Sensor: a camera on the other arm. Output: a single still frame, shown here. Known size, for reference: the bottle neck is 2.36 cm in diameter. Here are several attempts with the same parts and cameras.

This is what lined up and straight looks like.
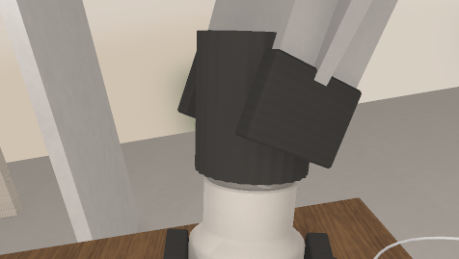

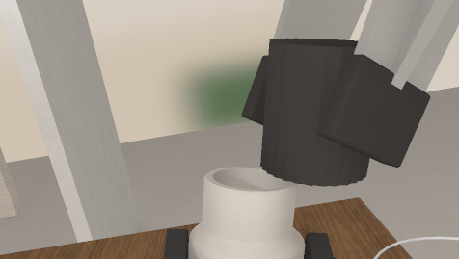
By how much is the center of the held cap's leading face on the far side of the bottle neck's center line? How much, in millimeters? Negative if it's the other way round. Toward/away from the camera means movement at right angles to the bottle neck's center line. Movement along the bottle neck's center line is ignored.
11

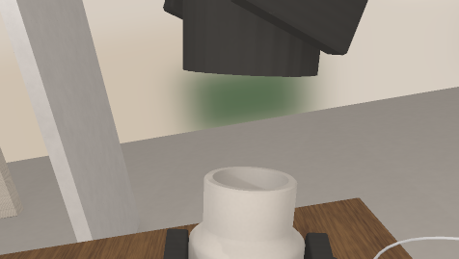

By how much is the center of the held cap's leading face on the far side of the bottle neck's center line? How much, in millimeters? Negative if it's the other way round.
-10

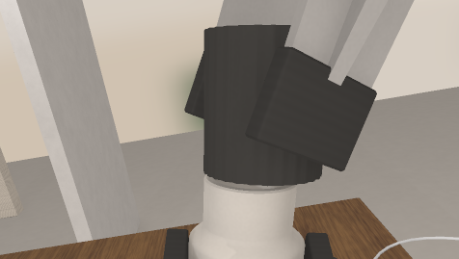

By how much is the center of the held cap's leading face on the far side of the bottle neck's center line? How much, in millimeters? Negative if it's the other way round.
-4

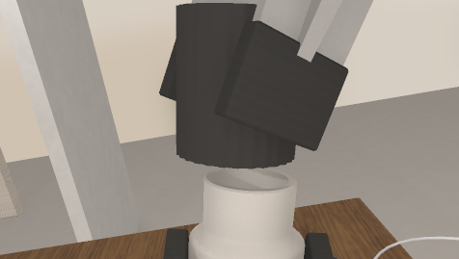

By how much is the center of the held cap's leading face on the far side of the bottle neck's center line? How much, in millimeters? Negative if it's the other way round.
-4
